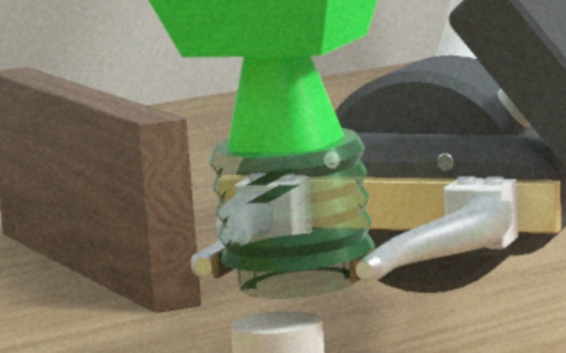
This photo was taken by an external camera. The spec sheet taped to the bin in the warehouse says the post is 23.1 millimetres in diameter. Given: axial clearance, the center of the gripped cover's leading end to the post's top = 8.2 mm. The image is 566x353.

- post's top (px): [276, 322]
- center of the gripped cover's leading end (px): [300, 282]
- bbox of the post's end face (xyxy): [231, 311, 321, 333]
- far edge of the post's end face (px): [276, 311]
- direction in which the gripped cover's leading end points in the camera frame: [0.07, 0.96, 0.29]
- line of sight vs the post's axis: 76°
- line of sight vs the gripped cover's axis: 76°
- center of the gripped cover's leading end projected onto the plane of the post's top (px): [302, 313]
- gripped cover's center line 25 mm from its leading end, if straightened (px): [294, 186]

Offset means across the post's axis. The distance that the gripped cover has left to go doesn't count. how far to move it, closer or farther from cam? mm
closer, 7.5 mm

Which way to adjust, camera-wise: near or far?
Near.

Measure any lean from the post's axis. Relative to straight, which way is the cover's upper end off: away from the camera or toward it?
Its upper end is off toward the camera.

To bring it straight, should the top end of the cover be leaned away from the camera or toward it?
Lean it 2 degrees away from the camera.

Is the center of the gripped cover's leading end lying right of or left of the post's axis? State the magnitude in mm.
6.9 mm right

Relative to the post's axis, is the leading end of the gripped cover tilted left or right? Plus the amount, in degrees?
2° right

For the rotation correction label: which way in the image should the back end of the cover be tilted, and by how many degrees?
Right, 2°
